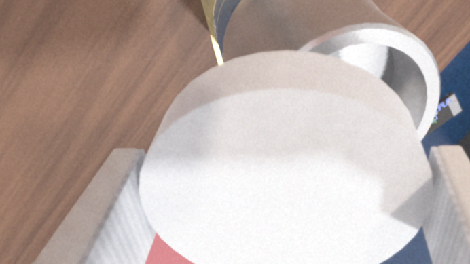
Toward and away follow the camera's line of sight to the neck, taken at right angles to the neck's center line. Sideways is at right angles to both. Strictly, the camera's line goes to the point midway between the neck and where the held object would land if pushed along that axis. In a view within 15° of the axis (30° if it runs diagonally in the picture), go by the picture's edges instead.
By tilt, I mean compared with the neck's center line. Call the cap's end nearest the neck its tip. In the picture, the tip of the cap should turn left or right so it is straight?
left
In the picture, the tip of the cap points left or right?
right
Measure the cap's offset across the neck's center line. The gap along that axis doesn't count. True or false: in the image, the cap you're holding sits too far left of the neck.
True
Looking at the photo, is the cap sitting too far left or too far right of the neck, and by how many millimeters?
Too far left, 19 mm
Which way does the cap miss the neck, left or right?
left
